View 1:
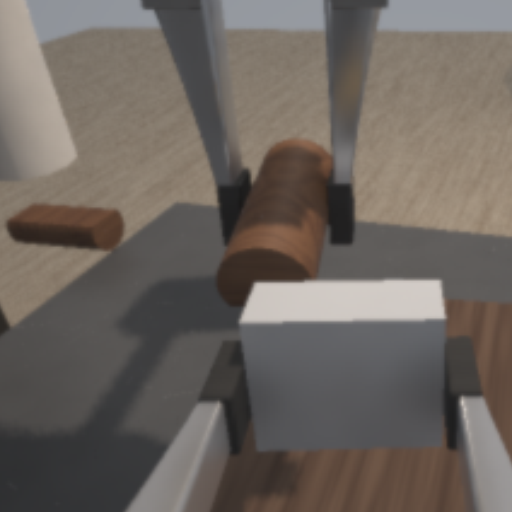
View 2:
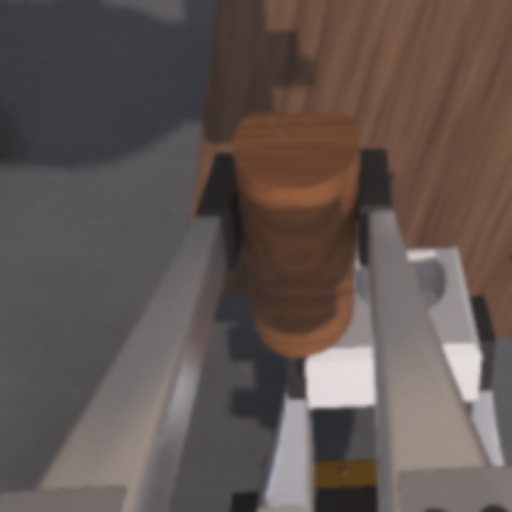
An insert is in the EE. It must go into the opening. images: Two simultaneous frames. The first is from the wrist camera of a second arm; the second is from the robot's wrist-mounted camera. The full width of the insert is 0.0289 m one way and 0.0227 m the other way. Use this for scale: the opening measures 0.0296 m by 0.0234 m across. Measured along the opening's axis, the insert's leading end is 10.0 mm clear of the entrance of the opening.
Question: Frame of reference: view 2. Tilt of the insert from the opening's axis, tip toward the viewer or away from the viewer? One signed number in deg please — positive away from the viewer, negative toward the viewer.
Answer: 11
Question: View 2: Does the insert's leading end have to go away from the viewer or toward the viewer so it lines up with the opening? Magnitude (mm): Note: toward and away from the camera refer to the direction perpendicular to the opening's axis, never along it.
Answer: 20.0 mm away
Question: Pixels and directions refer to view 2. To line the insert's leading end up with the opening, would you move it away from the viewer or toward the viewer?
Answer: Away
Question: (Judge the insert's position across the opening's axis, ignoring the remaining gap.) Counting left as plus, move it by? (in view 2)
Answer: -29.6 mm
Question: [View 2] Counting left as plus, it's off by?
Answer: 29.6 mm
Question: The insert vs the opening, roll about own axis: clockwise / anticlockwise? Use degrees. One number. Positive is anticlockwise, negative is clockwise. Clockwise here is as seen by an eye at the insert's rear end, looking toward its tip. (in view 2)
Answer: 0
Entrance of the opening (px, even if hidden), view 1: (366, 360)
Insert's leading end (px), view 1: (265, 286)
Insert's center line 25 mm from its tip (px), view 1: (280, 236)
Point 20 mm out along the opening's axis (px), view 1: (368, 322)
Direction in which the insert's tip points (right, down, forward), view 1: [0.00, 0.57, -0.82]
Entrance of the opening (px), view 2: (400, 274)
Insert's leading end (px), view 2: (304, 306)
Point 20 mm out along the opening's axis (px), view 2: (401, 226)
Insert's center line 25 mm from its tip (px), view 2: (301, 252)
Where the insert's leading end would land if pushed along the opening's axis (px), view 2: (305, 331)
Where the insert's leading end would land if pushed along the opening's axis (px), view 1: (258, 304)
